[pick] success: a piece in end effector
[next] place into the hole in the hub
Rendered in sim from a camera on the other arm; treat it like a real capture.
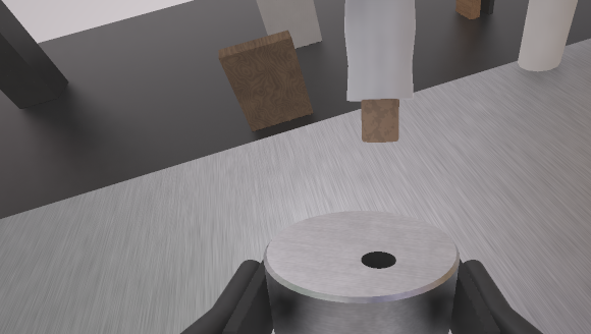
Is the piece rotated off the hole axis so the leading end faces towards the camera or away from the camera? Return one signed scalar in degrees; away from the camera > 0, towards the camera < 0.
-5
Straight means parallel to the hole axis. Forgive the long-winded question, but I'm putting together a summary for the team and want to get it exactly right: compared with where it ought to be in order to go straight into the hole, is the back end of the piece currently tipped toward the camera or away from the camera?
Away
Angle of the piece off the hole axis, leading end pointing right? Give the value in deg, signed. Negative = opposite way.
1
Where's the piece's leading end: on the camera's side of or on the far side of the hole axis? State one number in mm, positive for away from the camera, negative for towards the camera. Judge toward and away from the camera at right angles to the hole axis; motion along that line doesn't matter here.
-0.2
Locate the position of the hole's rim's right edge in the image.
[396, 260]
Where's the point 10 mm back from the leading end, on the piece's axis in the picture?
[379, 66]
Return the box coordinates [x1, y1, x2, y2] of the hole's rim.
[361, 251, 396, 268]
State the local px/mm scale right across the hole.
5.6
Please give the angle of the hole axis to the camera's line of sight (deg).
61
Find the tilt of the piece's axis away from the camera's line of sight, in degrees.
86
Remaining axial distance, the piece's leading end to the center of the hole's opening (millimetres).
20.5 mm
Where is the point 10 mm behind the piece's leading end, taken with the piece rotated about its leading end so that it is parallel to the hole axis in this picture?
[381, 66]
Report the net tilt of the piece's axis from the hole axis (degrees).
5
